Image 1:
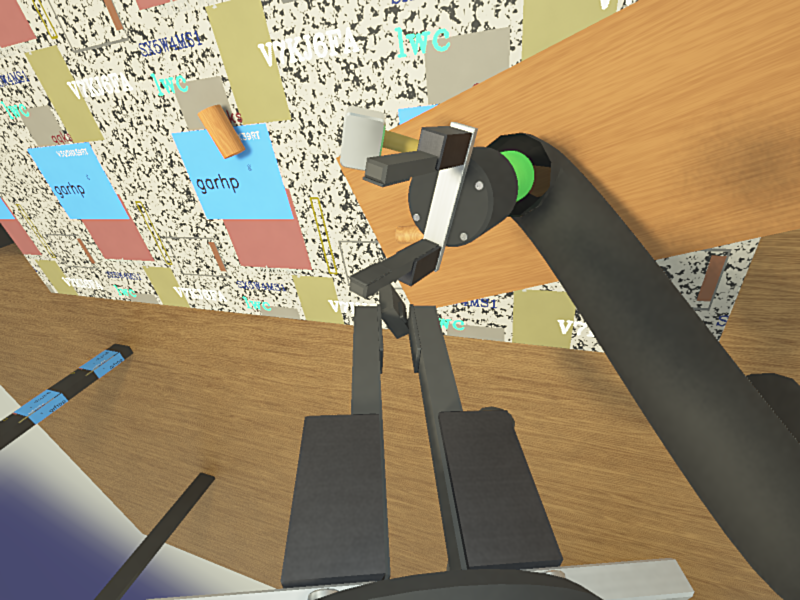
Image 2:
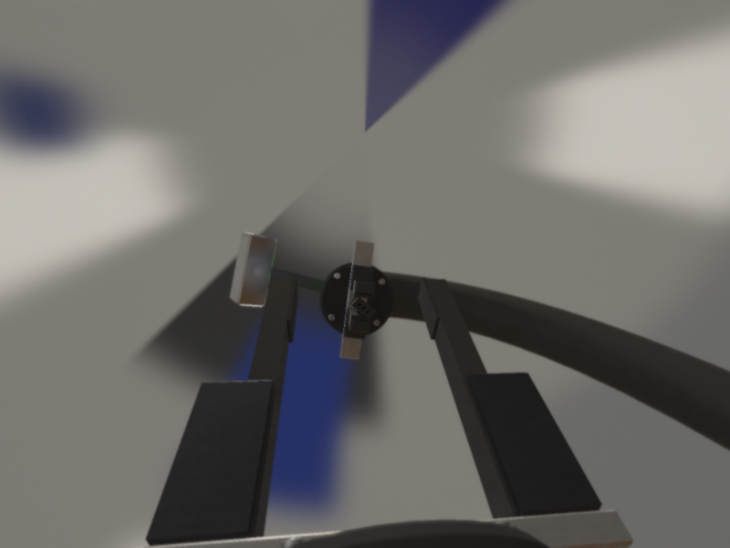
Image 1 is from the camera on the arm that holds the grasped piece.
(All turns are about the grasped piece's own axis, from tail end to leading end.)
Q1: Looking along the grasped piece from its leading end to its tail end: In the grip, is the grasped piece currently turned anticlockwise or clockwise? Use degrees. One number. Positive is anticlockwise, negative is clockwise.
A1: -32

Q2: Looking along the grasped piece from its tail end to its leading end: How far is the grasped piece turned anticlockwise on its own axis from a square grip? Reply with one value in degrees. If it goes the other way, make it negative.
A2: +32

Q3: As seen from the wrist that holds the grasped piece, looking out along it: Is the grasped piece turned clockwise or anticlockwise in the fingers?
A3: anticlockwise
